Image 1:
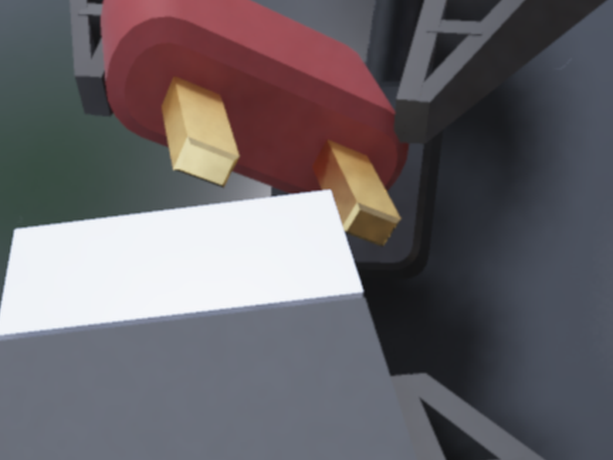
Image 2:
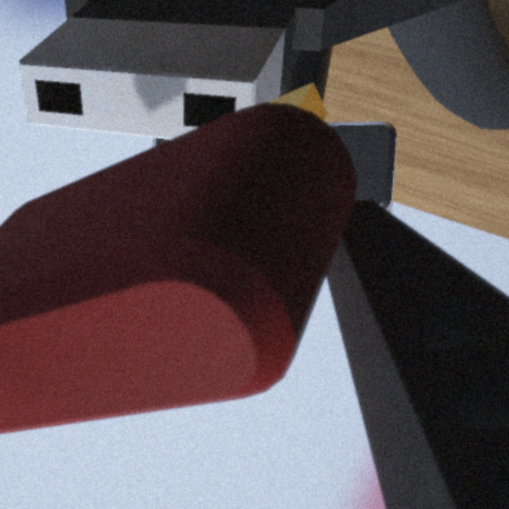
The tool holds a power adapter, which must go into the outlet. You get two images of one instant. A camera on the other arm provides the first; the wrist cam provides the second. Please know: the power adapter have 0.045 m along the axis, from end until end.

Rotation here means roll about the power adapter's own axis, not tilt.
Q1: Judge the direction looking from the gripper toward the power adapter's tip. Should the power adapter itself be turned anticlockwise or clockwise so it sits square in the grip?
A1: clockwise
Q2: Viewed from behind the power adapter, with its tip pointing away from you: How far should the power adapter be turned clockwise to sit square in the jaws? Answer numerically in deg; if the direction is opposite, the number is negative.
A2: 28
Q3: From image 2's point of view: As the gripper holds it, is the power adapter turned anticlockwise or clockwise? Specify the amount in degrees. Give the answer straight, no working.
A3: 28° anticlockwise
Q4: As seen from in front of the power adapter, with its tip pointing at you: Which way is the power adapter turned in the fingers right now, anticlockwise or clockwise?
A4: clockwise
